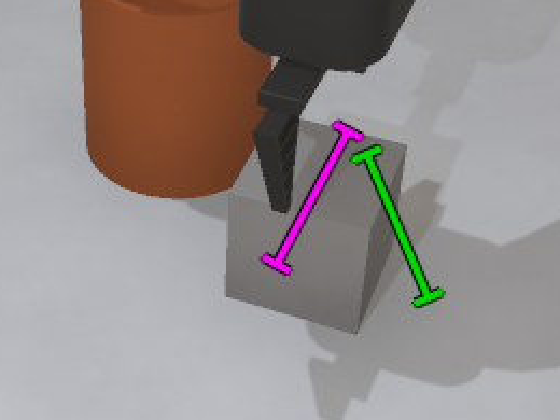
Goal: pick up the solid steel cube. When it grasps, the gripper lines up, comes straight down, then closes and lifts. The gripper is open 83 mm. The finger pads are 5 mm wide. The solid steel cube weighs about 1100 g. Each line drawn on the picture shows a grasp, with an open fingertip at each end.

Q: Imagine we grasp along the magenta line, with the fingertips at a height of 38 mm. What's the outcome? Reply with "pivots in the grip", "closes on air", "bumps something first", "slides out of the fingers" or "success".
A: success
